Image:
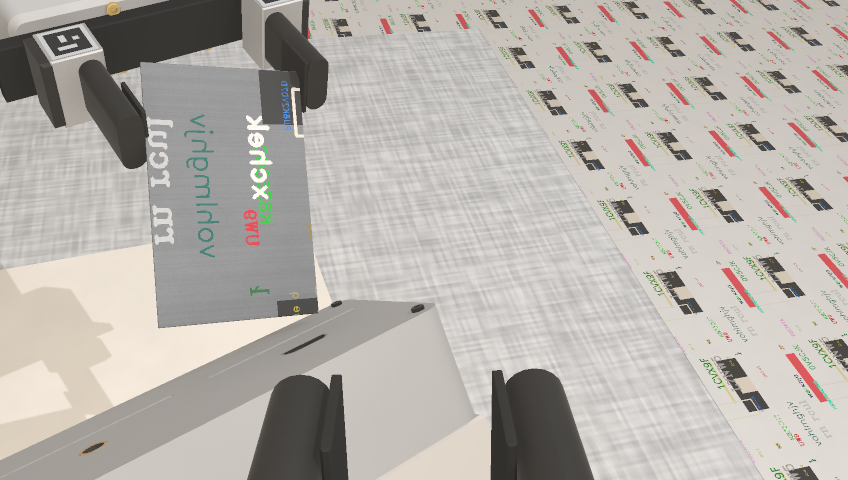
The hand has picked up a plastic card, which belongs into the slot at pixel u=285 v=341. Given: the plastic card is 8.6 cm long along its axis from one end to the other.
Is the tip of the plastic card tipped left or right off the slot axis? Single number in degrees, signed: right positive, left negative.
-17

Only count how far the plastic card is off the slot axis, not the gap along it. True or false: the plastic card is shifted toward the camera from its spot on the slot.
False

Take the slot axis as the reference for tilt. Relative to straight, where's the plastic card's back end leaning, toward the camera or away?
It's leaning away from the camera.

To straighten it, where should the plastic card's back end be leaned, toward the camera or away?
It should be leaned toward the camera.

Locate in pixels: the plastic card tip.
(242, 320)

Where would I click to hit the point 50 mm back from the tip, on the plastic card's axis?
(230, 171)

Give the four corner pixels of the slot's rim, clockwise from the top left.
(209, 376), (352, 308), (354, 308), (211, 377)

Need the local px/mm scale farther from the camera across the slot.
0.6

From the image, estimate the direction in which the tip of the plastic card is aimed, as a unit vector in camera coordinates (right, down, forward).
[0.09, 0.99, -0.08]

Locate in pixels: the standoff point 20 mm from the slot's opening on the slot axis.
(263, 285)

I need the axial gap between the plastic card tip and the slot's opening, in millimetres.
11 mm

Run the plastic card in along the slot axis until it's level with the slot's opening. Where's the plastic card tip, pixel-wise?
(254, 350)
